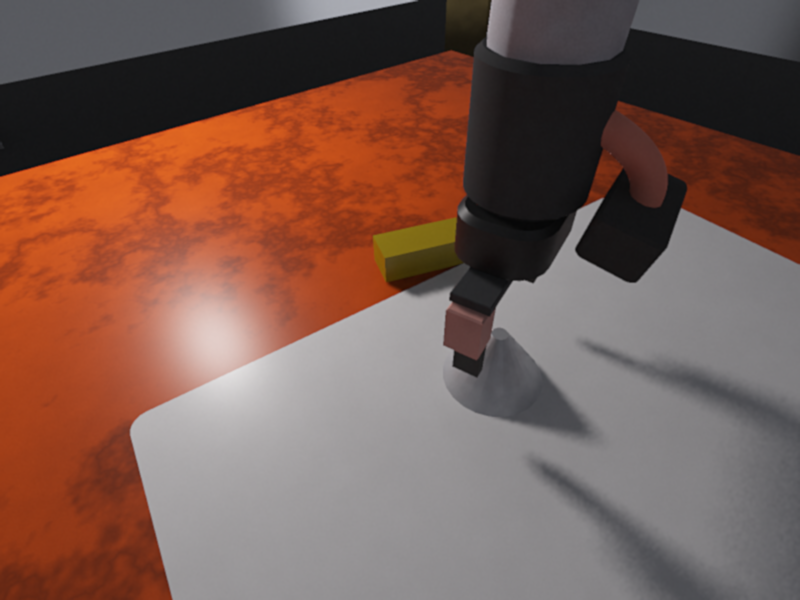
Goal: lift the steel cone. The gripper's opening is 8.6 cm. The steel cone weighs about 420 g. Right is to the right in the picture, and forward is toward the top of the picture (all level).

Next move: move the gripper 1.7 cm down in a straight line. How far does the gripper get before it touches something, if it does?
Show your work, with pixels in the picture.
Path of the gripper's tip: [498, 319] to [494, 337]
Height above the table: 3.6 cm to 1.9 cm
Nothing is in the way.
Answer: All the way
